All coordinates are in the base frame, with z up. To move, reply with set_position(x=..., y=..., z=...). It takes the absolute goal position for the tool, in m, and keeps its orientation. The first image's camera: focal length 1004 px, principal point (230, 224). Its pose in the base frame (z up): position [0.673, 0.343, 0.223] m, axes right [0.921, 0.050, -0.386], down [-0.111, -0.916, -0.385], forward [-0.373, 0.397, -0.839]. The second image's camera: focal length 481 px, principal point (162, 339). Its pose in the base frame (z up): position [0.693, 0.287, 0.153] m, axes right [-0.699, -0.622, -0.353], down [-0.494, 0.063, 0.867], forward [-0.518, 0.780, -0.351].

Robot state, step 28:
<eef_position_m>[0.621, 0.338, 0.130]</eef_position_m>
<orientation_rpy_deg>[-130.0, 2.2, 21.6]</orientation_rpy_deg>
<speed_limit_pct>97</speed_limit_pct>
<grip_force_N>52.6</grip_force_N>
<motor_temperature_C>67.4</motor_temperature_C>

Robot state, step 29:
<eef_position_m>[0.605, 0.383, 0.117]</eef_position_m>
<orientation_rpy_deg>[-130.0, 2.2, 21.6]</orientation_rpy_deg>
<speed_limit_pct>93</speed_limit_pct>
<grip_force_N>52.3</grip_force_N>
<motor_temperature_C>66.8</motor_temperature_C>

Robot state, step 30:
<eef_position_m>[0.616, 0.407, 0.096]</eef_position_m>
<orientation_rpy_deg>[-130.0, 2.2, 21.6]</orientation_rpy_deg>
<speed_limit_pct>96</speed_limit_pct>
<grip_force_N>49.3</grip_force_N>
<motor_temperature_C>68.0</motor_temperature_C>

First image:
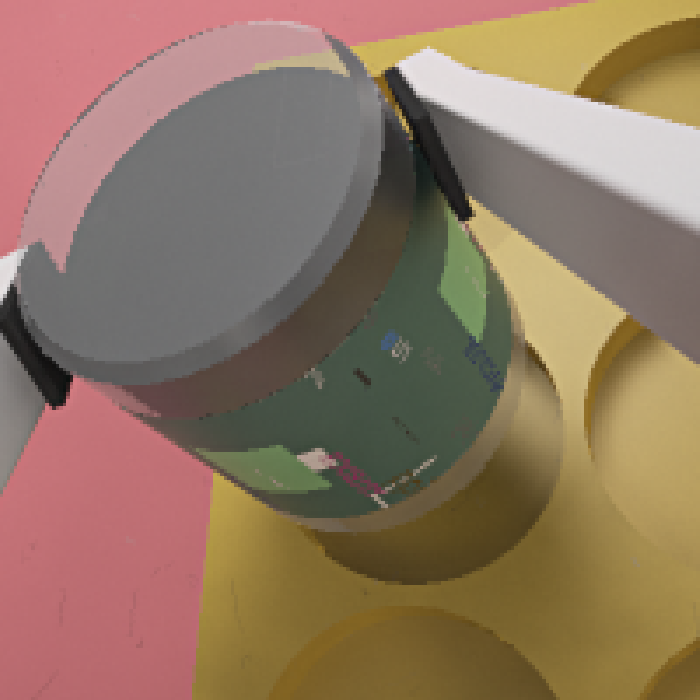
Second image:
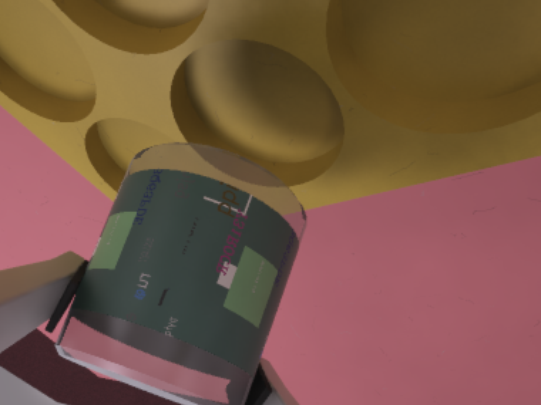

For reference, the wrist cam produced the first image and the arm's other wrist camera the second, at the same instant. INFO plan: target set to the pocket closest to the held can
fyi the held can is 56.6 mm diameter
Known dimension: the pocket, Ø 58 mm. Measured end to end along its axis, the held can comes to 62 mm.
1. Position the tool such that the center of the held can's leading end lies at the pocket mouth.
set_position(x=0.617, y=0.403, z=0.068)

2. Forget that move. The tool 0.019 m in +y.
set_position(x=0.616, y=0.426, z=0.096)
